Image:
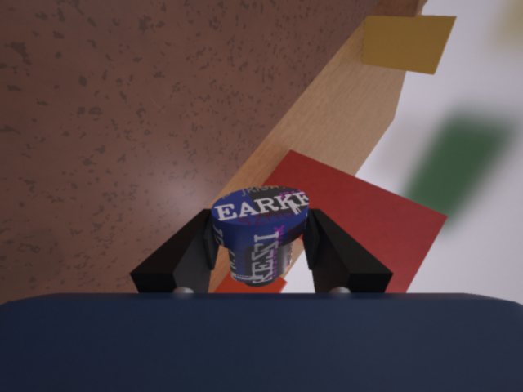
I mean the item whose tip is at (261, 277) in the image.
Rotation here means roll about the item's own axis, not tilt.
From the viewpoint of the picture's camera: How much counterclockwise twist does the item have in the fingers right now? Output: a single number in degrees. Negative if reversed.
17
